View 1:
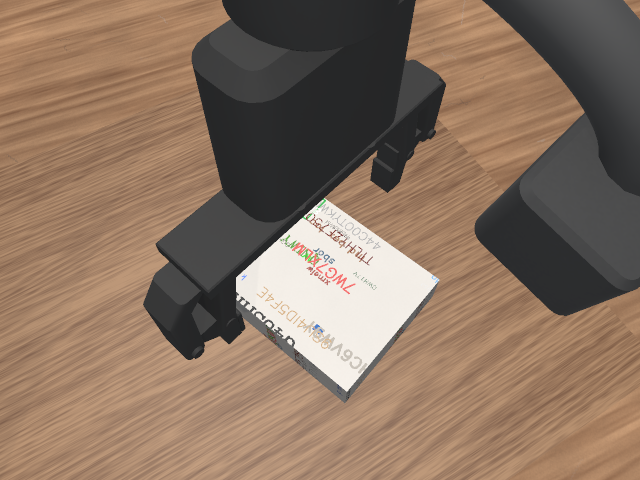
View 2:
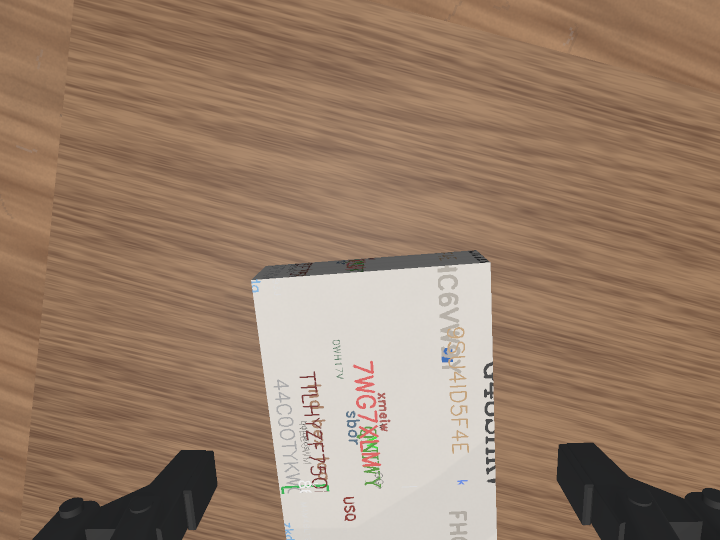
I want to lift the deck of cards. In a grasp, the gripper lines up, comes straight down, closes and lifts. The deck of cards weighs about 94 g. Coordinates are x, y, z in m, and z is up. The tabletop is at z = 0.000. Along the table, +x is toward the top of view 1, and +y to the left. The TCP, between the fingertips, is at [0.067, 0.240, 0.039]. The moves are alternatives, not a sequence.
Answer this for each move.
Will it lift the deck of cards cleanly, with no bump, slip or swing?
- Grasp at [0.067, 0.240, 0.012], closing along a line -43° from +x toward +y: Yes.
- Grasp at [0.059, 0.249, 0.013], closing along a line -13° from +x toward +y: No.
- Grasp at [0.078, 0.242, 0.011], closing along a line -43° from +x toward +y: Yes.
